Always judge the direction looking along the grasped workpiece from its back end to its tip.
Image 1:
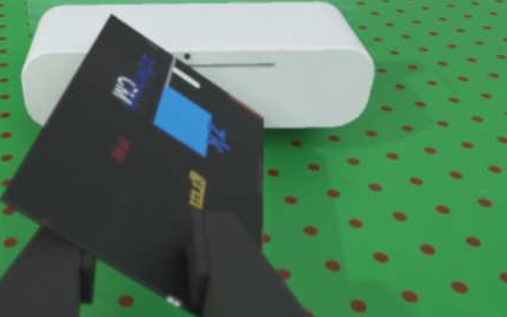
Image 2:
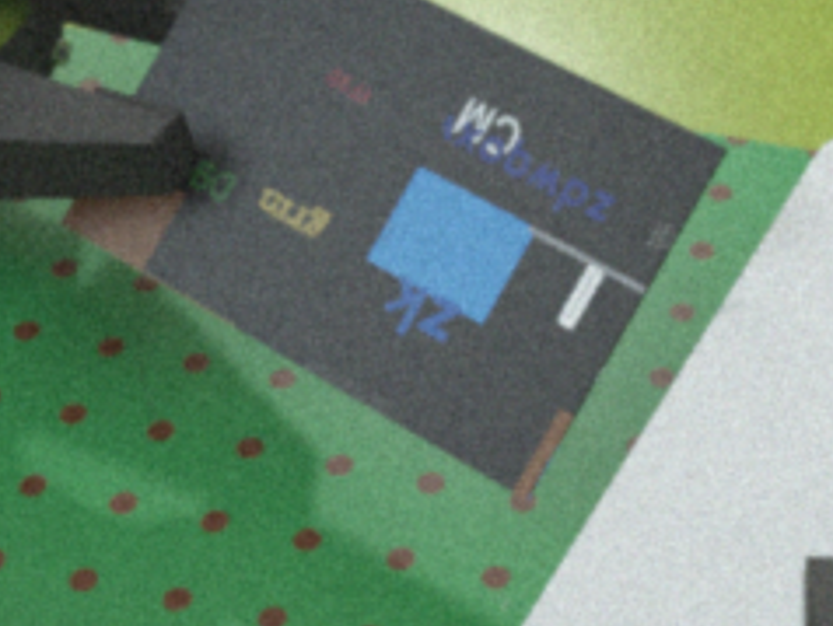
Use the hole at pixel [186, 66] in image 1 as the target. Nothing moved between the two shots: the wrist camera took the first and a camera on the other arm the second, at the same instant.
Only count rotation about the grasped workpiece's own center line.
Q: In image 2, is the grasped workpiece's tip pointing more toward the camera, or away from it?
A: Toward
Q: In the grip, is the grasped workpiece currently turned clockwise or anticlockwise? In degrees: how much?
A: Clockwise, 30°
